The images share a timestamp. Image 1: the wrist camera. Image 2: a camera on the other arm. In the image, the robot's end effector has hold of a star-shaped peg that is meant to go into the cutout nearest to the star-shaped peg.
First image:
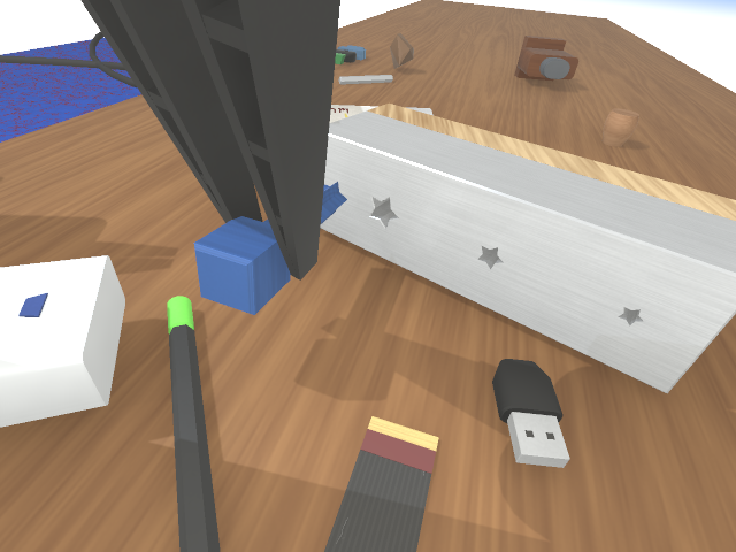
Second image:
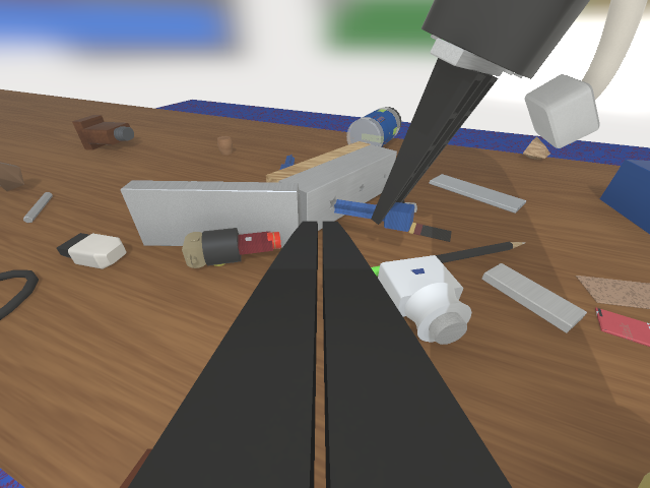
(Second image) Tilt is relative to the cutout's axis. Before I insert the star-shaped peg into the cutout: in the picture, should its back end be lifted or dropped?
Dropped

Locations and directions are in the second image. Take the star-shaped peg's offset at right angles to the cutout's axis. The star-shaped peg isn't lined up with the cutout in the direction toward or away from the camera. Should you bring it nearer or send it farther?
Farther

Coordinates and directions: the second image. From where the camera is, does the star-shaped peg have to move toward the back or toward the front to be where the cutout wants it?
back

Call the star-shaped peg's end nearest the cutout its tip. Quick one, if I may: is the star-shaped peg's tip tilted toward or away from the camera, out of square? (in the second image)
Toward
